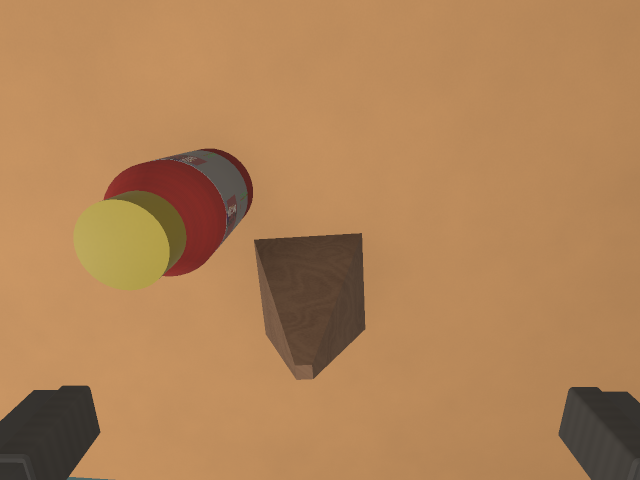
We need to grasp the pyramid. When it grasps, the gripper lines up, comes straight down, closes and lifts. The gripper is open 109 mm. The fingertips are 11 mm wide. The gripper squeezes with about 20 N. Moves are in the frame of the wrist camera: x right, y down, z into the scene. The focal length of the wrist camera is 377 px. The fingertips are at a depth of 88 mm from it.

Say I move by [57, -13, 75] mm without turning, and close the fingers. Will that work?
No

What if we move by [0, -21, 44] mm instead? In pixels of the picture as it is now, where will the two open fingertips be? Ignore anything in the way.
[170, 293] and [481, 293]
